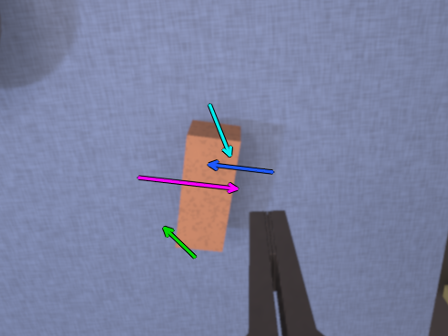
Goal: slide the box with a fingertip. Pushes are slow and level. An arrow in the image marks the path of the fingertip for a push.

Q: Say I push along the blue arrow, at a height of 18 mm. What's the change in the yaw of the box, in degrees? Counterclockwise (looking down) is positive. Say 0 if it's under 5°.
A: 26
